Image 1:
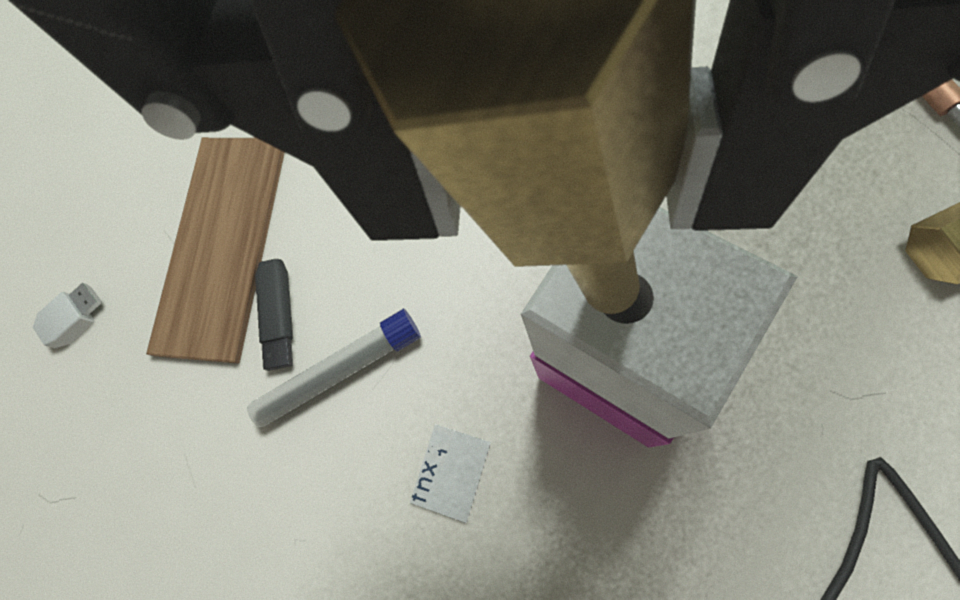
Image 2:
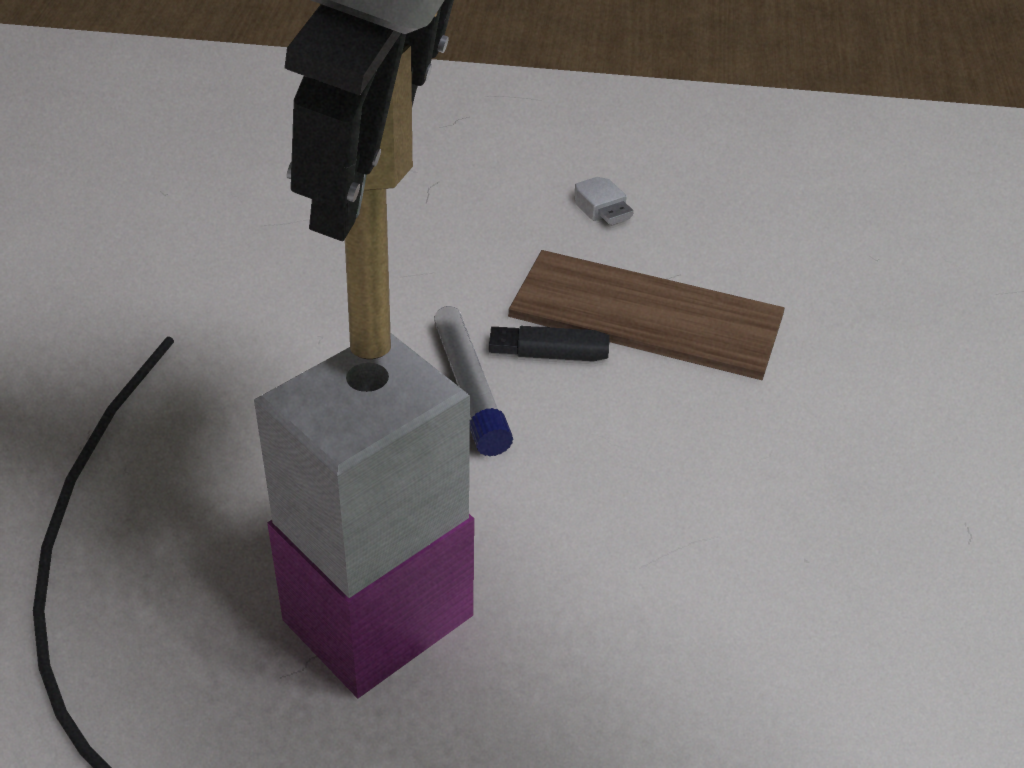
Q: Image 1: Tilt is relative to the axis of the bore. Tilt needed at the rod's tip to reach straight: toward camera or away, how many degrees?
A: Toward, 4.8°
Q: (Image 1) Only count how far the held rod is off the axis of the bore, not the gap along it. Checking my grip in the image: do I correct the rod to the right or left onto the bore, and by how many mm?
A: Right, 3.5 mm
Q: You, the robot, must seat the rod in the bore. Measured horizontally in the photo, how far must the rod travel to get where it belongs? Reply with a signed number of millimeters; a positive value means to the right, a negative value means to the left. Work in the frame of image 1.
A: +3.5 mm
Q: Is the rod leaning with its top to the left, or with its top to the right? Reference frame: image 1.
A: Top to the left
